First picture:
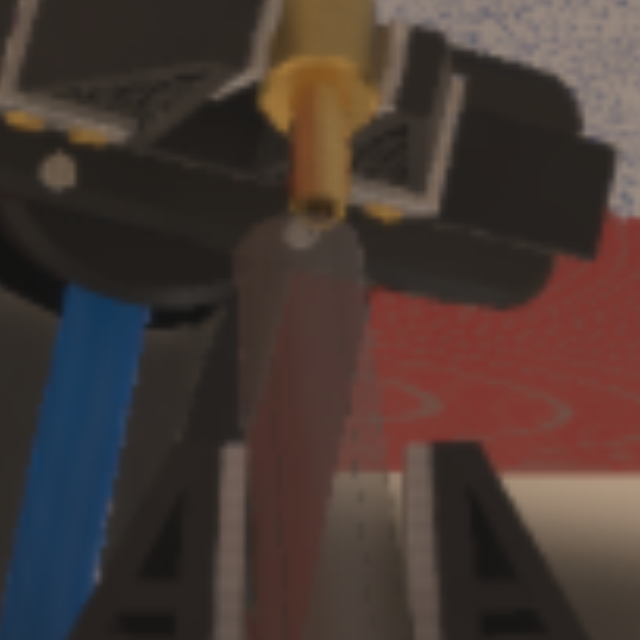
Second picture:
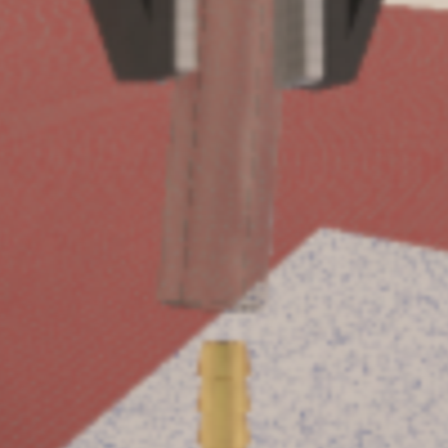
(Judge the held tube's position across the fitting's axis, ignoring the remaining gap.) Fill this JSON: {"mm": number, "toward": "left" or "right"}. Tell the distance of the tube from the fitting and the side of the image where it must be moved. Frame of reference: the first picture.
{"mm": 1.7, "toward": "right"}
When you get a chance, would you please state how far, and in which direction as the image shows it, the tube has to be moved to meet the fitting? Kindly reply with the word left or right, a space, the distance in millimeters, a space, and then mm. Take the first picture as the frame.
right 1.7 mm
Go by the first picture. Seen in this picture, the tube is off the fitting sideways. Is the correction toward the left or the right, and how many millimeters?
Toward the right, 1.7 mm
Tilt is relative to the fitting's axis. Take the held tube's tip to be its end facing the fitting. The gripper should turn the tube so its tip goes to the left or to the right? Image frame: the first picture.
So the tip goes to the right.
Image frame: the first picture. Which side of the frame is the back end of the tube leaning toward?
Right
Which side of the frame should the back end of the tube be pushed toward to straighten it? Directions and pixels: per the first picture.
Left
